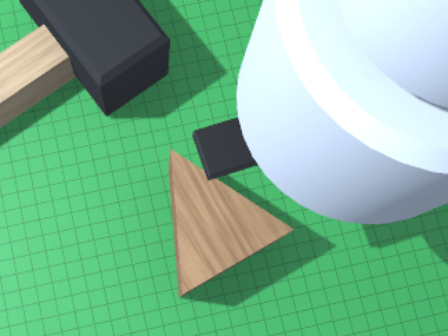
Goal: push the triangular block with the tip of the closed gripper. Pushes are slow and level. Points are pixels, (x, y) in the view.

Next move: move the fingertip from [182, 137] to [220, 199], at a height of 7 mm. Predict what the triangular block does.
It slides along with almost no turn.
